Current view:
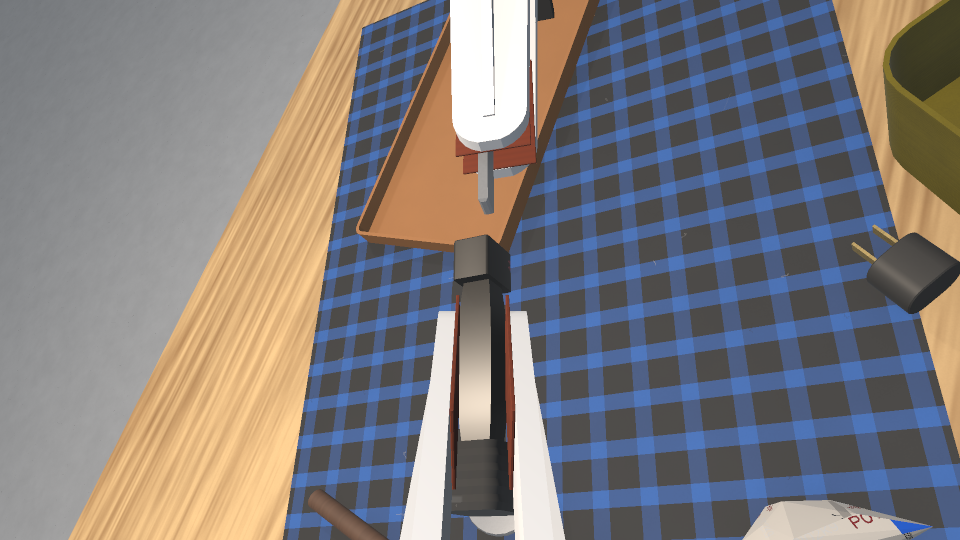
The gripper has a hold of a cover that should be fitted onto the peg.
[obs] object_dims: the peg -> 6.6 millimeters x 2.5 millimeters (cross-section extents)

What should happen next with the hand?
Swing the cover's rear end 8° toward the camera, pivoting on its leading end. Turn it 12° clockwise, as seen from its rear end. Move the cover 1 mm right and 4 mm away from the camera. Then guide it straight on.
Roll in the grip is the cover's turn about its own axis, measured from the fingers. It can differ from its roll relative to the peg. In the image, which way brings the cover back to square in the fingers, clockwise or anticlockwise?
clockwise
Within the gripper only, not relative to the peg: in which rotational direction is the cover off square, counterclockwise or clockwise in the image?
Counterclockwise
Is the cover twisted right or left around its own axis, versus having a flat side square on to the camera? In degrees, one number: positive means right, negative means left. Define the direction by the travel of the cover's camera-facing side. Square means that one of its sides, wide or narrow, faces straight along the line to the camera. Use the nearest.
-26
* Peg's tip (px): [486, 208]
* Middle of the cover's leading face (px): [482, 247]
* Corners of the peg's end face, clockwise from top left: [480, 202], [485, 201], [491, 213], [486, 214]
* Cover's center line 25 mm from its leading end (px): [482, 352]
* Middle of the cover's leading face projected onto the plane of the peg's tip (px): [482, 198]
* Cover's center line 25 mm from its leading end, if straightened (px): [482, 346]
